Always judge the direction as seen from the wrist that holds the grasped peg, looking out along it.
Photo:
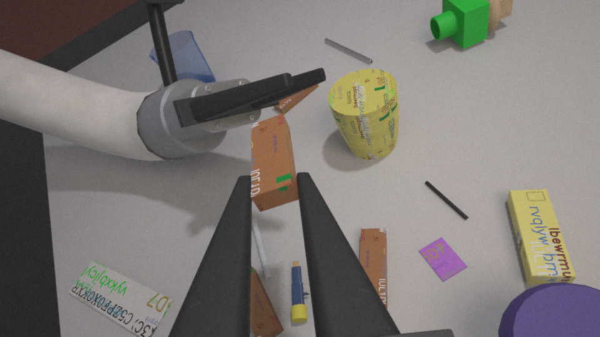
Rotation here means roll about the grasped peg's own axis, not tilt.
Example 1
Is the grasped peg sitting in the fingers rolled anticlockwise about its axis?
Yes
